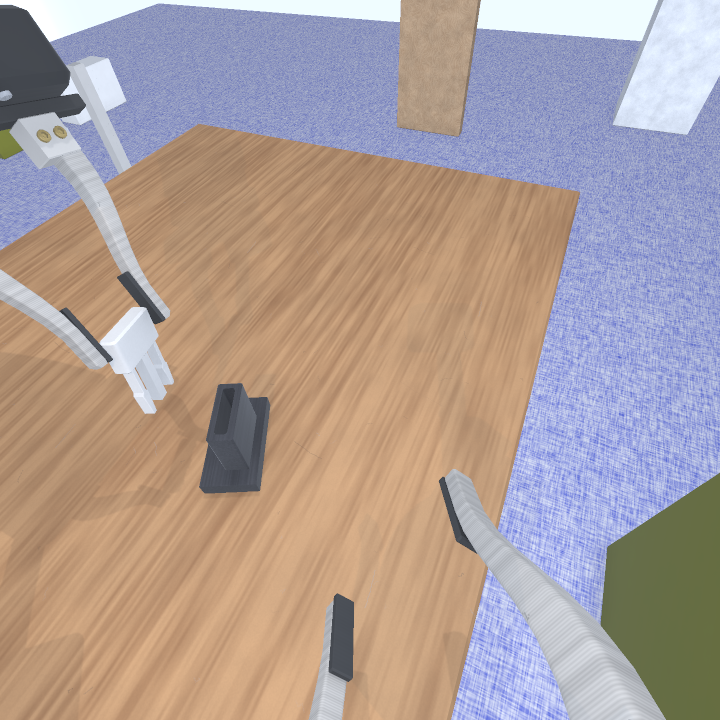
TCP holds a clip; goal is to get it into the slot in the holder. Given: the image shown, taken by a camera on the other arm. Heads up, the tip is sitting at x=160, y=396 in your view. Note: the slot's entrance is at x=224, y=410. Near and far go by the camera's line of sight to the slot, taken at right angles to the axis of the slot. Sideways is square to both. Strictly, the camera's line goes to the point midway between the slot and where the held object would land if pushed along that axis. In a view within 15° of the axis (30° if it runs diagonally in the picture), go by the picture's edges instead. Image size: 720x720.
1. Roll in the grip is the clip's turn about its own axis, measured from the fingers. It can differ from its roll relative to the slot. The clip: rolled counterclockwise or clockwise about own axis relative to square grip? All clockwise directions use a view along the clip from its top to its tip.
counterclockwise
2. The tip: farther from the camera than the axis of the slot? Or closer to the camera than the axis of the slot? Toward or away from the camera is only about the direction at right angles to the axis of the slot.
farther
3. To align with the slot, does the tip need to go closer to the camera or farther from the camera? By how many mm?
closer, 25 mm
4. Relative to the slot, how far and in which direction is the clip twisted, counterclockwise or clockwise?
It's twisted 5° clockwise.
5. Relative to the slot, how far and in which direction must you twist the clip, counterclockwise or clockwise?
Twist it 5° counterclockwise.
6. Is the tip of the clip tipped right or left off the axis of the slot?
left
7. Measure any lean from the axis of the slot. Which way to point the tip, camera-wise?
Away from the camera.
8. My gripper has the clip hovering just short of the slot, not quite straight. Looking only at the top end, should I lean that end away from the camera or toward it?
Toward the camera.
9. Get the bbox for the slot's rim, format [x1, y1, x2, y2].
[213, 387, 235, 434]
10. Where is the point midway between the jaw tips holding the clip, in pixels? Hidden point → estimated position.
x=135, y=340
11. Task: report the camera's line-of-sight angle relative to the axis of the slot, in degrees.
37 degrees
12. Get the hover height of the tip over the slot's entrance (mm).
8 mm
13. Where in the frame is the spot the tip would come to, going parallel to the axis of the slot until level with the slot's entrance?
x=165, y=404
